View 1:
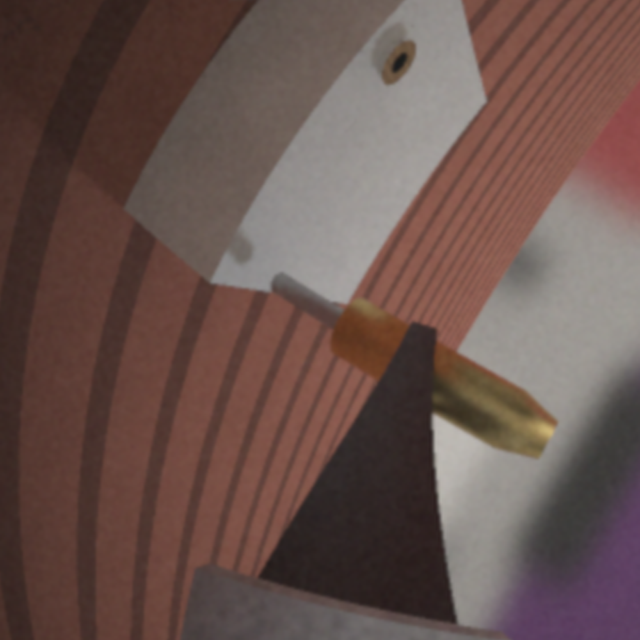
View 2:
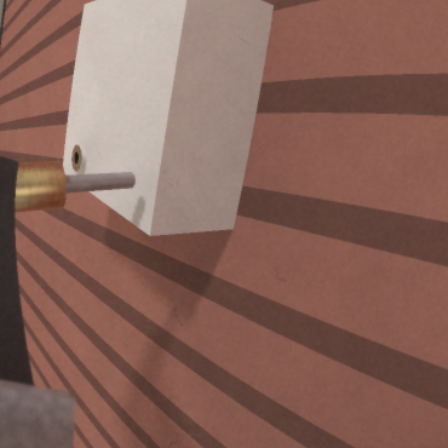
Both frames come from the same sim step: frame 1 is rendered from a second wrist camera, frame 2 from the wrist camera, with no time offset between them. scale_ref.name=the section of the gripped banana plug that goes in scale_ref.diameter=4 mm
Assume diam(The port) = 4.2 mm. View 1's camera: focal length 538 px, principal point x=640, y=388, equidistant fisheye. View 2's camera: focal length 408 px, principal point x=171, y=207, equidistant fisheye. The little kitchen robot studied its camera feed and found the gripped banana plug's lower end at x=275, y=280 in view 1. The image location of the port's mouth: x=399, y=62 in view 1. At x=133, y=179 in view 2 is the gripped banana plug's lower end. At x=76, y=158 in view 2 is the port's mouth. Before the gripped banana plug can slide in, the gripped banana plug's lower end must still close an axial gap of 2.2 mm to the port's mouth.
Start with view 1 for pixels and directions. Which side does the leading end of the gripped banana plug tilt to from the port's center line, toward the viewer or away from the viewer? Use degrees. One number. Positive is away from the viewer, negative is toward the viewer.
+5
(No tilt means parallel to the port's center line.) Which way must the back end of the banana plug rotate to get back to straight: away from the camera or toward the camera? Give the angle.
Away from the camera, 5°
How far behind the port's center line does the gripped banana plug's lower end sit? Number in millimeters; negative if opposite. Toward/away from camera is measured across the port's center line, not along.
+2.0
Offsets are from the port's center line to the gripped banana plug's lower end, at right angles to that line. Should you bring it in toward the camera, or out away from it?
In toward the camera
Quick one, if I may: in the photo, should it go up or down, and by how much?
Up, 43.8 mm
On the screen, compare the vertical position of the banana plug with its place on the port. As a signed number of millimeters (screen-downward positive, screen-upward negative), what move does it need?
-43.8 mm
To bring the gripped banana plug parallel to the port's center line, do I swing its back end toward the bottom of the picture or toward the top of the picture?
Down
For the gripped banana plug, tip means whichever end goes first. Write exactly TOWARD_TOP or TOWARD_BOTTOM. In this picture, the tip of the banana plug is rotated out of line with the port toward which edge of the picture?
TOWARD_BOTTOM
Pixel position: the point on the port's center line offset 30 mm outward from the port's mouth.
x=535, y=141
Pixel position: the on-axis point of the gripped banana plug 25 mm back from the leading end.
x=381, y=345
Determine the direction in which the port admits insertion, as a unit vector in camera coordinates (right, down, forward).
[-0.82, -0.54, -0.18]
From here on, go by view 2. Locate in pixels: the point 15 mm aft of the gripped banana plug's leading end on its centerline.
x=72, y=183
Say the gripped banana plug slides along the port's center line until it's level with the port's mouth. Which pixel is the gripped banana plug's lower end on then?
x=141, y=180
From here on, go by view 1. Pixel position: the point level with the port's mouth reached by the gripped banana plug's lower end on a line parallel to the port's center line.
x=267, y=274
